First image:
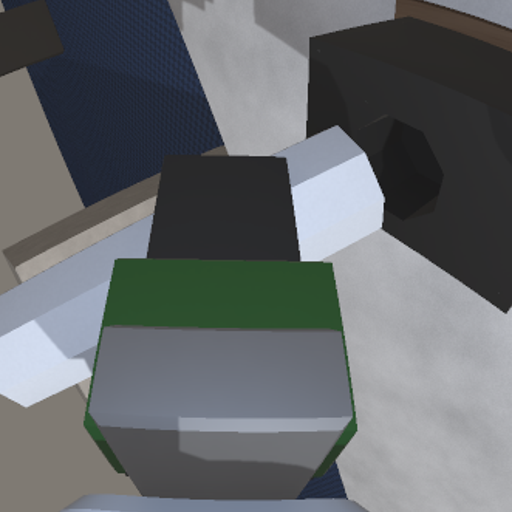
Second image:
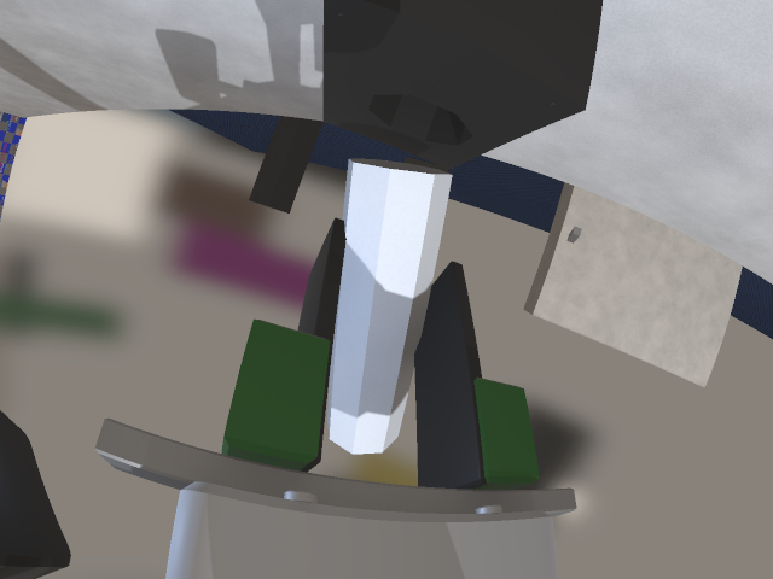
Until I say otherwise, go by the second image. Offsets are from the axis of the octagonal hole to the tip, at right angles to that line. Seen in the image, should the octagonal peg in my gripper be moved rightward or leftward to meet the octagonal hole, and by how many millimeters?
Rightward, 1 mm
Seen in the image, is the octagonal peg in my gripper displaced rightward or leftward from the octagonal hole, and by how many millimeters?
Leftward, 1 mm
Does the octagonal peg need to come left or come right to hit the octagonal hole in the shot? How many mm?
Right, 1 mm
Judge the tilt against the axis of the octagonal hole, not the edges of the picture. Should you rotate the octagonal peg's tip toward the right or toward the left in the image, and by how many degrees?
Toward the right, 12°
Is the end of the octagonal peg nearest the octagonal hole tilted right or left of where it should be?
left
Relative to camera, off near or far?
Far
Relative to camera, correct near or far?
Near
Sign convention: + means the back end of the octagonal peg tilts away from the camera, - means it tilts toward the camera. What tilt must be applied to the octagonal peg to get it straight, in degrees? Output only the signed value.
-18
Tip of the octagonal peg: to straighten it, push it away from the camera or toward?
Away
